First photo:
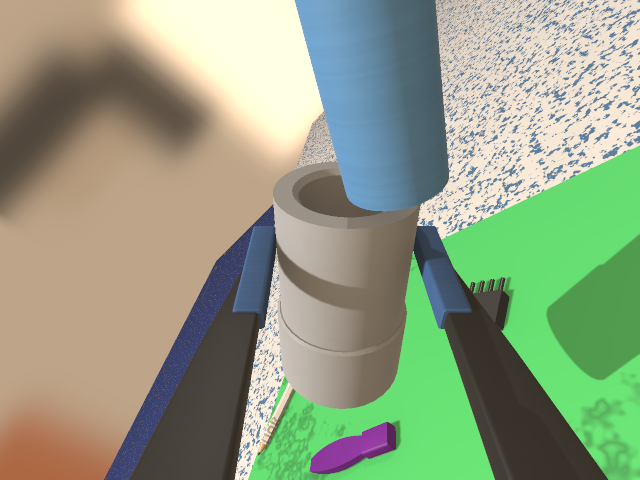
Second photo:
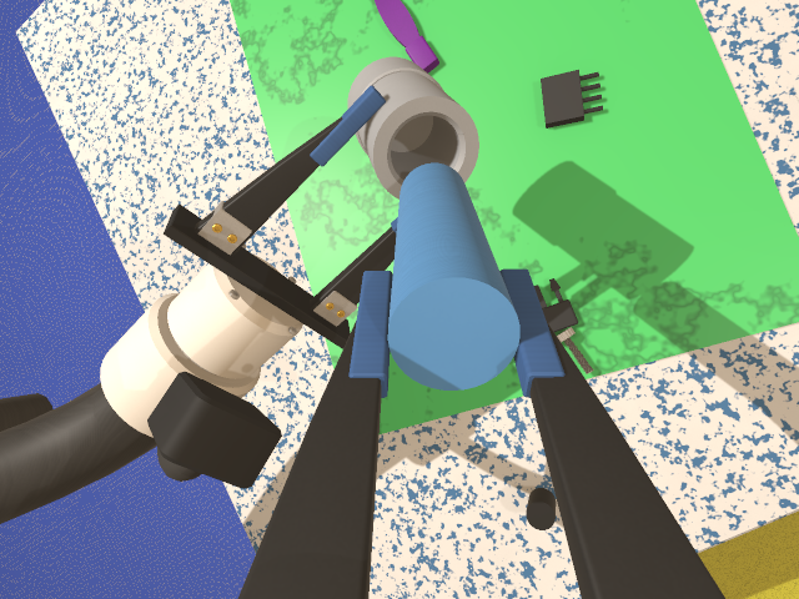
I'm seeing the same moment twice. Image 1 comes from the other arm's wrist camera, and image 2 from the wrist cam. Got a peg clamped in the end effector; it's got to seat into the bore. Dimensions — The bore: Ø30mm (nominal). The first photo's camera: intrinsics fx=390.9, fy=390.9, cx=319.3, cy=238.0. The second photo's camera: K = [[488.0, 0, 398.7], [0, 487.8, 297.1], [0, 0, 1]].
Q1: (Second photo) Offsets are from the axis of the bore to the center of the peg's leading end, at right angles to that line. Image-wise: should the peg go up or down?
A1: Up

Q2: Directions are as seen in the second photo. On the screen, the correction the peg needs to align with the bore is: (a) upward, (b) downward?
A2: (a) upward

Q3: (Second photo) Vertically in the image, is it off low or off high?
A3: Low

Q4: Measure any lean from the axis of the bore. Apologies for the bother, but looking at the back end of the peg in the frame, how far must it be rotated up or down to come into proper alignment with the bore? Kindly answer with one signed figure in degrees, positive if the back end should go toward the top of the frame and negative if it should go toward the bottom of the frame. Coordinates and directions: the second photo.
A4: -9°

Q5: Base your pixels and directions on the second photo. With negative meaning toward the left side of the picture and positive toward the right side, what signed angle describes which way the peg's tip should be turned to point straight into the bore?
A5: -13°

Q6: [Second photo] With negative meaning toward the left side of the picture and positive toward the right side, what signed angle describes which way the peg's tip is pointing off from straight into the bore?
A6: +13°

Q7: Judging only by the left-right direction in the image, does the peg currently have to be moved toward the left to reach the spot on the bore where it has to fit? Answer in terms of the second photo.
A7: Yes

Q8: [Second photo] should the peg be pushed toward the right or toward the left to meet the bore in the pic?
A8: toward the left

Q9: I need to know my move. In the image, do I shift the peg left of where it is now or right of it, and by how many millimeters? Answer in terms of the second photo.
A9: Left of it, 1.4 mm
